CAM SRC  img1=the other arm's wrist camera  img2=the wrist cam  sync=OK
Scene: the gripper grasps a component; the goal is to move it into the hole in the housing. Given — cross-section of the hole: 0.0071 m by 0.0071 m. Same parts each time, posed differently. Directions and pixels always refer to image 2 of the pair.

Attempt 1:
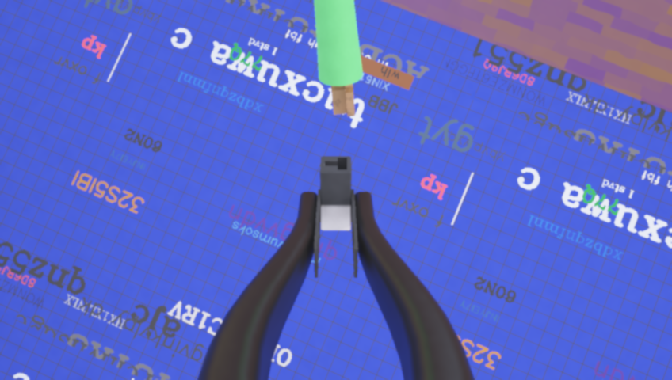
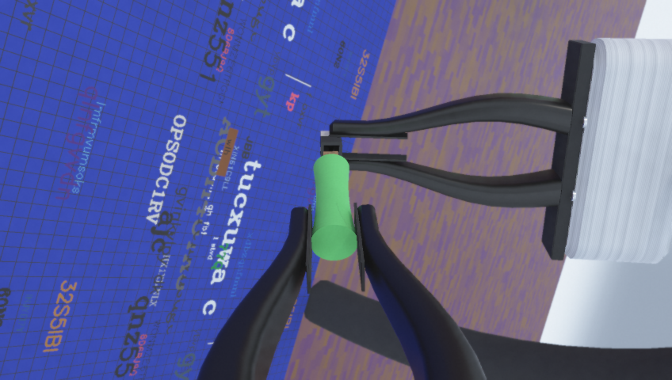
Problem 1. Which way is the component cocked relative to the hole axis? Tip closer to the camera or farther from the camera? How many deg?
5 degrees closer
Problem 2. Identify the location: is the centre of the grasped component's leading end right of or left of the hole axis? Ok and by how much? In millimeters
0.6 mm left
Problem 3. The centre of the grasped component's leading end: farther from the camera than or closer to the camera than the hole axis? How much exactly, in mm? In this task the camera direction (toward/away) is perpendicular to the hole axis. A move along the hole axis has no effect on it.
2.6 mm closer
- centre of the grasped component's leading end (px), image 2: (330, 158)
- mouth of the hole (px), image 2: (331, 152)

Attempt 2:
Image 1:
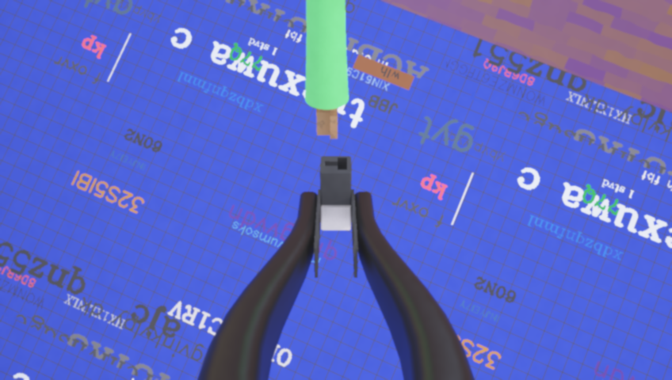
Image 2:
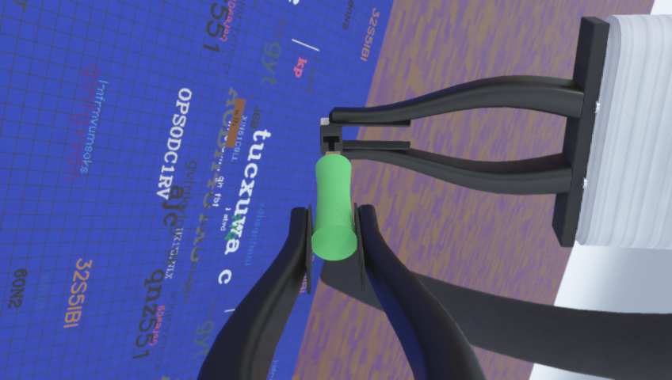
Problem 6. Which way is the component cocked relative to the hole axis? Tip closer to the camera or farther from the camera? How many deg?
0 degrees
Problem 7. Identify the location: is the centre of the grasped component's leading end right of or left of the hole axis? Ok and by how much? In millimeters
0.6 mm right
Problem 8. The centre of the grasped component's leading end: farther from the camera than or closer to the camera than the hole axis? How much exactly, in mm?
2.6 mm farther
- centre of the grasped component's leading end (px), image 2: (333, 158)
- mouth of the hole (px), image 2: (331, 143)
